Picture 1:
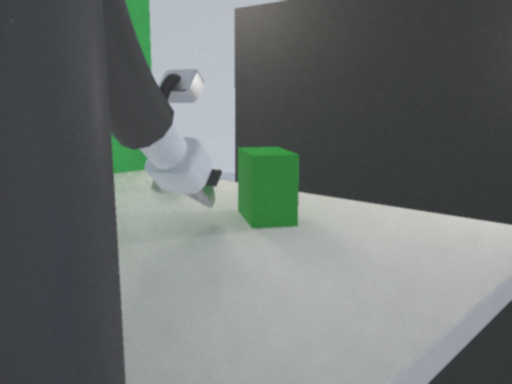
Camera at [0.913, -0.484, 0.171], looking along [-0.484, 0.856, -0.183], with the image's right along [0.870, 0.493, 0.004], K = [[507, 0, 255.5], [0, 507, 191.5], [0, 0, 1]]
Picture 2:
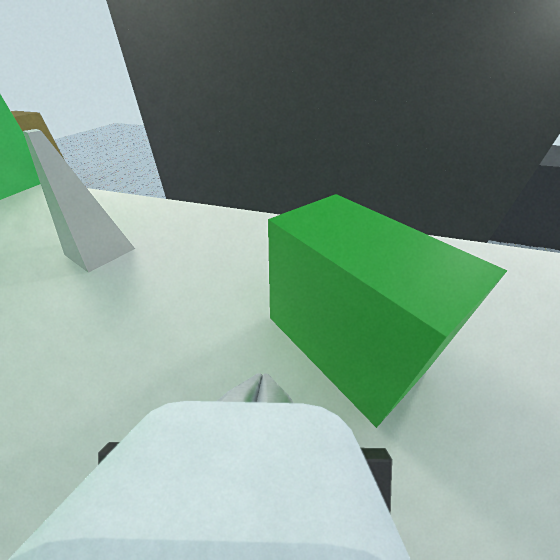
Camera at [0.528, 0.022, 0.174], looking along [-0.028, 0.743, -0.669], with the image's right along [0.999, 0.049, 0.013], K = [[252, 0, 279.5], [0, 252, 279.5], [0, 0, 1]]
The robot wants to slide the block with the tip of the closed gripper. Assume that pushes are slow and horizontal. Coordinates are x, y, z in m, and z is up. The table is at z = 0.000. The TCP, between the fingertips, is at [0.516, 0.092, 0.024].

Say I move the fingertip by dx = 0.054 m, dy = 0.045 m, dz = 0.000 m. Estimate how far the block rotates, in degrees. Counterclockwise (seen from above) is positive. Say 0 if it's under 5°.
0

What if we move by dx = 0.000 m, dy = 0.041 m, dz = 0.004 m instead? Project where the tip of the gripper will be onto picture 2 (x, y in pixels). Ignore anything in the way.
[268, 326]

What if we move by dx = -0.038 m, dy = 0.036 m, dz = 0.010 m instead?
[213, 324]

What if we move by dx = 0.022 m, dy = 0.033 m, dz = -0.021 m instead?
[296, 355]

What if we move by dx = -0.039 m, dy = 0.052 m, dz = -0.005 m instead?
[219, 320]
